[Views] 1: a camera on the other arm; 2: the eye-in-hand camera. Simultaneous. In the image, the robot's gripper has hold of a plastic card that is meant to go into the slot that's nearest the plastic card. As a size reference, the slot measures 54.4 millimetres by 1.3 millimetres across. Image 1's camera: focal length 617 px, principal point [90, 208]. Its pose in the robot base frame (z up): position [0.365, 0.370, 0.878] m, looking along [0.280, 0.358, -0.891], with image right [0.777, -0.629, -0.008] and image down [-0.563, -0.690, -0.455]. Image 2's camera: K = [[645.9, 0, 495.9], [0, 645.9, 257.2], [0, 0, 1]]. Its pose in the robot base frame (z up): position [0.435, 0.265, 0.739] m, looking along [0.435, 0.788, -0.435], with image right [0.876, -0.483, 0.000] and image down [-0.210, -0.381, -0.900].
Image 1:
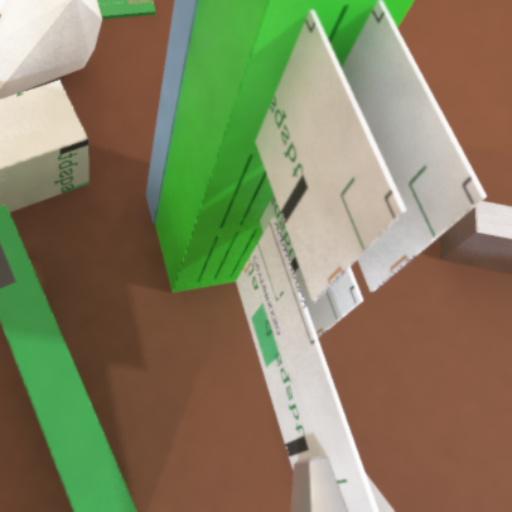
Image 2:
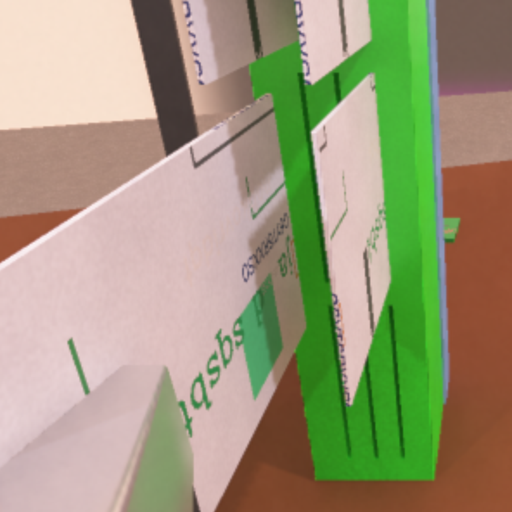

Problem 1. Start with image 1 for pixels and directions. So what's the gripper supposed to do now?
It's lined up and straight, so push it straight in.
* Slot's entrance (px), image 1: [234, 195]
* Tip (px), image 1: [253, 252]
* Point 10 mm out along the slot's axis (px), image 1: [242, 220]
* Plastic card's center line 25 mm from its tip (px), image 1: [276, 323]
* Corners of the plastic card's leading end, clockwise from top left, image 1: [270, 219], [273, 218], [238, 279], [236, 279]
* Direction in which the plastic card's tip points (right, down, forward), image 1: [-0.18, -0.88, 0.45]
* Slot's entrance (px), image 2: [314, 185]
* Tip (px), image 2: [288, 219]
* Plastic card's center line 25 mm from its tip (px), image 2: [248, 272]
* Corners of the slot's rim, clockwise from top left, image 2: [298, 77], [303, 77], [329, 279], [324, 279]
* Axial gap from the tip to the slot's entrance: 22.3 mm
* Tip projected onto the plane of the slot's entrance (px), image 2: [314, 185]
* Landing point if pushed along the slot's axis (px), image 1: [234, 195]
